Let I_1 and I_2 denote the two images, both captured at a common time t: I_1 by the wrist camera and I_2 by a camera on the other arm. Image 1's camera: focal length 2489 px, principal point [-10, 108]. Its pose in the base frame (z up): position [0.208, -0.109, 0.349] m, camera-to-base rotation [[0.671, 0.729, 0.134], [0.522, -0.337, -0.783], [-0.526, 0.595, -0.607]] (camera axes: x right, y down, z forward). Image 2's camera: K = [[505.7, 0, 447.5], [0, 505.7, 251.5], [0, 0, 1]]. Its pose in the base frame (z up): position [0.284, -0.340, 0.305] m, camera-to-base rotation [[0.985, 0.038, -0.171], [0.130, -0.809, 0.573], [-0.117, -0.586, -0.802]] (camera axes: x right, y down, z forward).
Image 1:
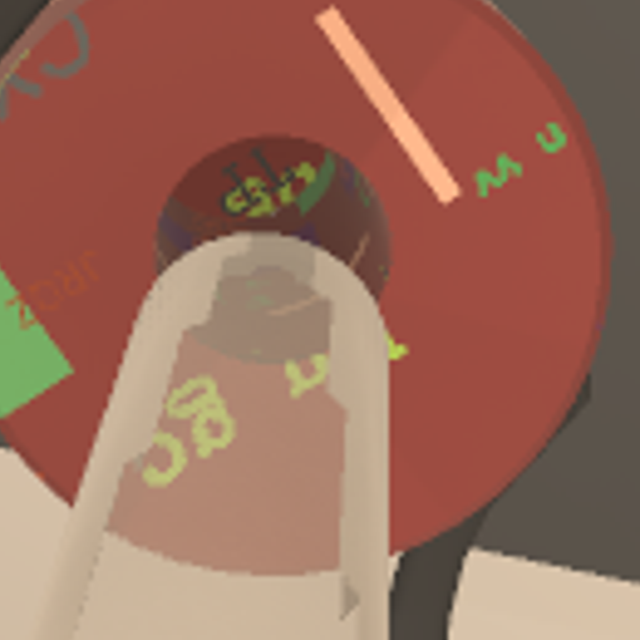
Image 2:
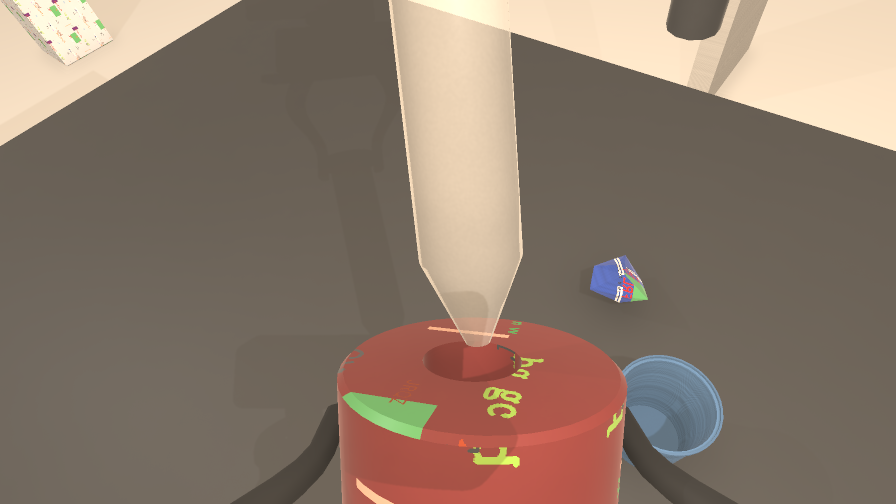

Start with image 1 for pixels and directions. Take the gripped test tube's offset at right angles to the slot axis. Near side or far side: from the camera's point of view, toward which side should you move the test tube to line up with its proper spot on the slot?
Near side

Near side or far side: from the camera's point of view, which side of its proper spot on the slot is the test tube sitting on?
Far side

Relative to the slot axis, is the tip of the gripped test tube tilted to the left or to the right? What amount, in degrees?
Right, 7°

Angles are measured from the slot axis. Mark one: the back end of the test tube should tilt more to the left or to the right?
right

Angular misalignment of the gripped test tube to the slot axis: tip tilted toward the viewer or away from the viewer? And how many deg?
Away, 2°

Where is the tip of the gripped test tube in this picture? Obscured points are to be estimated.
[270, 292]

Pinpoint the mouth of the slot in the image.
[272, 250]

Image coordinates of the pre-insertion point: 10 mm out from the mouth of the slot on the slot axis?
[281, 278]

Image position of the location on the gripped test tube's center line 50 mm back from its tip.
[240, 472]

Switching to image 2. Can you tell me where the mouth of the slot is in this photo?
[472, 359]

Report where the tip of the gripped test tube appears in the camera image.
[478, 341]

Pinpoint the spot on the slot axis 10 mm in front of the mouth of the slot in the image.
[472, 319]

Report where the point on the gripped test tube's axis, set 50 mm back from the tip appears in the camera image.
[458, 116]

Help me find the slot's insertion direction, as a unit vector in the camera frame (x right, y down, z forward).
[0.00, 0.98, 0.20]

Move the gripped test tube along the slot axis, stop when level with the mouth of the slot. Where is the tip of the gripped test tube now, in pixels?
[477, 363]

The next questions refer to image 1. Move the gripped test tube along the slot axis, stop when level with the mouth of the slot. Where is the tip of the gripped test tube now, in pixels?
[266, 277]
